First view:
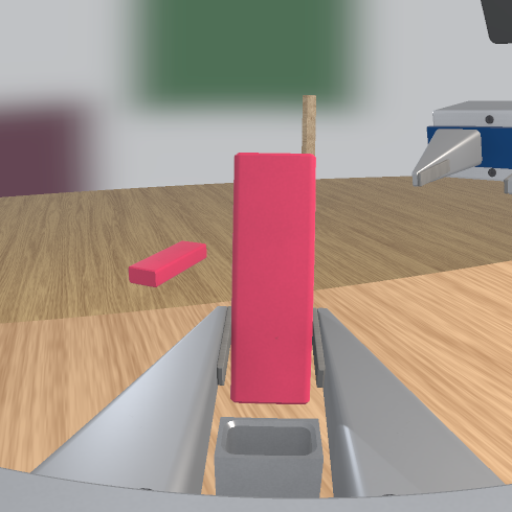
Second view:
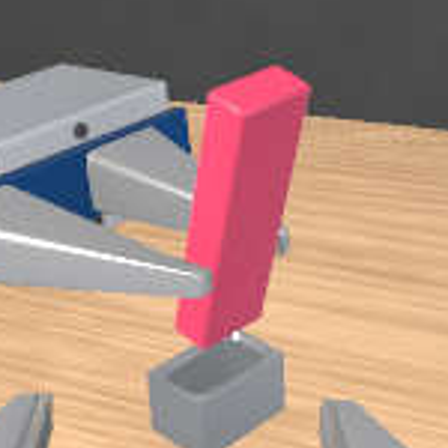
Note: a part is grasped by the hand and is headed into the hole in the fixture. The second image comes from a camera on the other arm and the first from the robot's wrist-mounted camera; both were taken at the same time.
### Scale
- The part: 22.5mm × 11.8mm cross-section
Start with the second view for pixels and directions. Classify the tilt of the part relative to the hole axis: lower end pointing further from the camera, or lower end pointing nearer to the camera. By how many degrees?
10° further

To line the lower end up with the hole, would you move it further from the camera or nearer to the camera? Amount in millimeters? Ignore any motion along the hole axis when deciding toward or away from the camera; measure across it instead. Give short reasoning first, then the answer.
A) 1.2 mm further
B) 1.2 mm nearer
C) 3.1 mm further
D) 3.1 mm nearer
The second view: lower end at [218, 322], hole at [215, 362]
The first view: lower end at [270, 398], hole at [269, 437]
Let g be the gap along the axis, d the offset away from the second view's camera, and s the offset to the right in the second view
s ≈ 1.1 mm
In the second view it looks 10.3 mm out along the axis: 0.82 g + 0.57 d = 10.3
In the first view it looks 11.6 mm out along the axis: 0.79 g - 0.44 d + 0.42 s = 11.6
Solving: g = 13.4 mm, d = -1.2 mm
Answer: A

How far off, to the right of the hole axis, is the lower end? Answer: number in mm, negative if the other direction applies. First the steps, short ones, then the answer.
Lower end at [218, 322], hole at [215, 362]
Gap along the axis ≈ 13.4 mm
Pushed straight in, it lands at [220, 364]
Its miss has a component of 4.3 px to the right
Scale that way ≈ 3.75 px/mm
Offset = 4.3 / 3.75 = 1.1 mm
Answer: +1.1

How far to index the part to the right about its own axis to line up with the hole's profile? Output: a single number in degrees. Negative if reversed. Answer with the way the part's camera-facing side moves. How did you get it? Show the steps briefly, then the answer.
Across its lower end, its midline runs from [204, 311] to [232, 333]
Matched to the hole, that would run from [204, 311] to [232, 333]
So it's rolled about 0°
Answer: 0

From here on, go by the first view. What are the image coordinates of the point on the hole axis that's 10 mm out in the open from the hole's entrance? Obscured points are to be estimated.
[269, 410]

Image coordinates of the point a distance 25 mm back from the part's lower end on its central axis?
[272, 315]

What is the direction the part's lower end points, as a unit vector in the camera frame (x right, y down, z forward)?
[-0.02, 1.00, 0.00]

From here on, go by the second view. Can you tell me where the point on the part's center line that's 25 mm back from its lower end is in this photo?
[231, 248]

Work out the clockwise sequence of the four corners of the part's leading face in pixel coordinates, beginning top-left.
[175, 327], [232, 295], [260, 317], [202, 350]

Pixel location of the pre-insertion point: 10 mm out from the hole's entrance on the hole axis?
[214, 330]

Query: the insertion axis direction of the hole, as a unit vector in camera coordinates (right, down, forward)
[0.07, 0.88, 0.47]

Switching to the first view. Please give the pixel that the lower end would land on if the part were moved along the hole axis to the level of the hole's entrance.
[269, 434]
